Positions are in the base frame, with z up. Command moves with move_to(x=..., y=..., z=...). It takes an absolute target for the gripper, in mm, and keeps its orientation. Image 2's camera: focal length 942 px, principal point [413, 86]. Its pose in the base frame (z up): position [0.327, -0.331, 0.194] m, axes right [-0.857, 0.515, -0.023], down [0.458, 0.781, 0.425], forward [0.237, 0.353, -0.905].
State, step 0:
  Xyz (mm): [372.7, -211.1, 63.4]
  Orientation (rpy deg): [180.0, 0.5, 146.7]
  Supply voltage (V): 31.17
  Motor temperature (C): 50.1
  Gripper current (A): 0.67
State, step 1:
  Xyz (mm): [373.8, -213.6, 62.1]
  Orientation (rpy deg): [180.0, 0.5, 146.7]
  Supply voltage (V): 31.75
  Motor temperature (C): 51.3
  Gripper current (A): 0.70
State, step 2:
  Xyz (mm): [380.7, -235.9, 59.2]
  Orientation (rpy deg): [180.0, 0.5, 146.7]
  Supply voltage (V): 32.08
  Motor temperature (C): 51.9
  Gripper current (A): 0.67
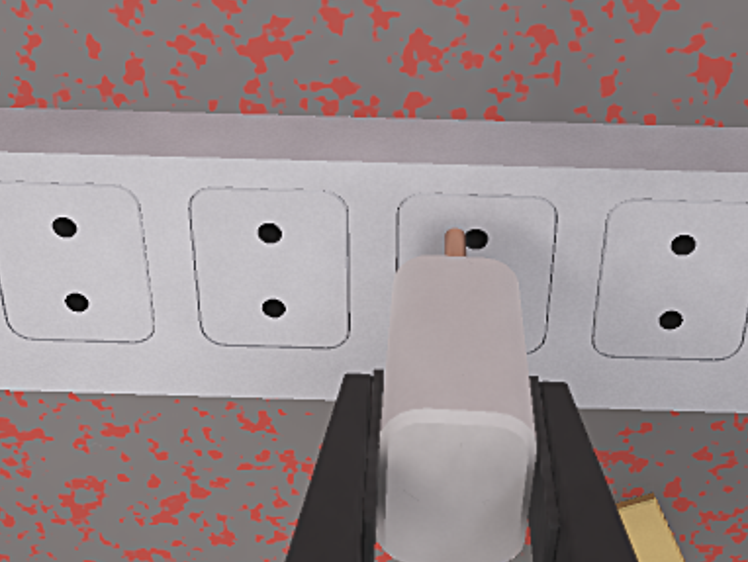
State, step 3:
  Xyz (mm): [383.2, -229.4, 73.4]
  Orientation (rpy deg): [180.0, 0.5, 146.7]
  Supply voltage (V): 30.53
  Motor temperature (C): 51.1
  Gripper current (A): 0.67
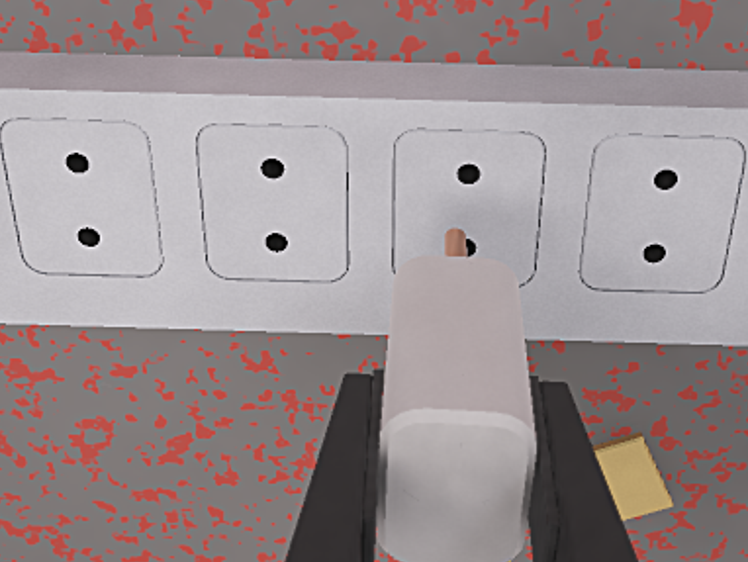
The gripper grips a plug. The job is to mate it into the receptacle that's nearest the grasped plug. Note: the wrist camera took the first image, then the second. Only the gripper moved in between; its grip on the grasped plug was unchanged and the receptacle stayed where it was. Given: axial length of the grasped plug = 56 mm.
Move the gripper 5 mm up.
move_to(x=383.2, y=-229.4, z=78.4)

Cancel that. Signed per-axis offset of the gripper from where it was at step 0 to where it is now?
[10.5, -18.3, 10.0]
